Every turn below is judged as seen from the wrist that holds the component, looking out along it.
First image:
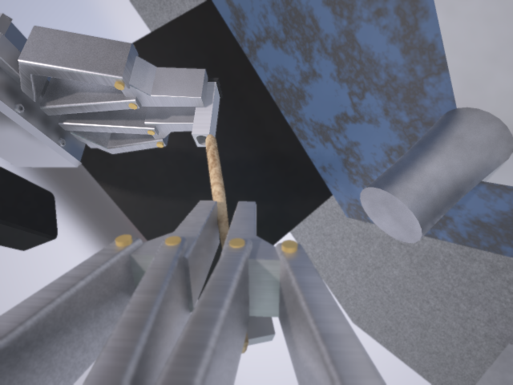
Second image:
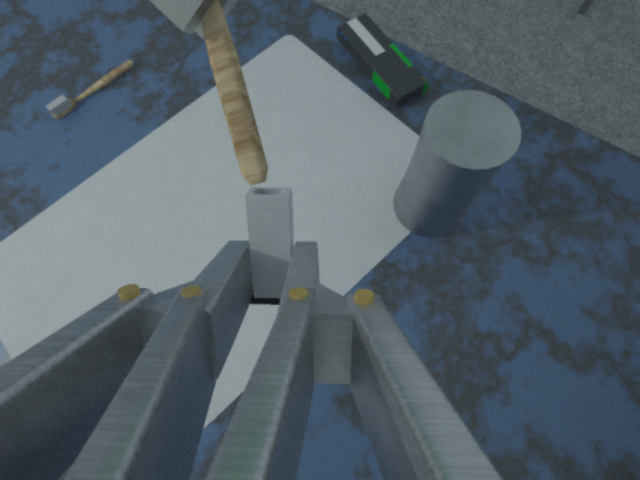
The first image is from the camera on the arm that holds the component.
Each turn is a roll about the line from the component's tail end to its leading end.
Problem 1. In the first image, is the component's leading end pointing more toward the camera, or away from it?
away
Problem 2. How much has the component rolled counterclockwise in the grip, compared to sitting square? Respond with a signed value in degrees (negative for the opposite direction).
-7
